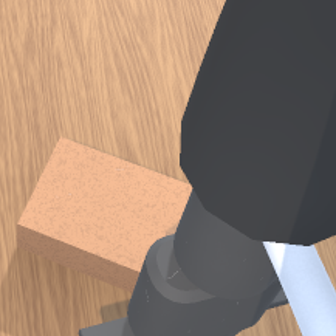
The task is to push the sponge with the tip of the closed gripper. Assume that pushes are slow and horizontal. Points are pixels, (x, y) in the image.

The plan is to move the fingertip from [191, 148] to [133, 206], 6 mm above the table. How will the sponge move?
It slides along with almost no turn.
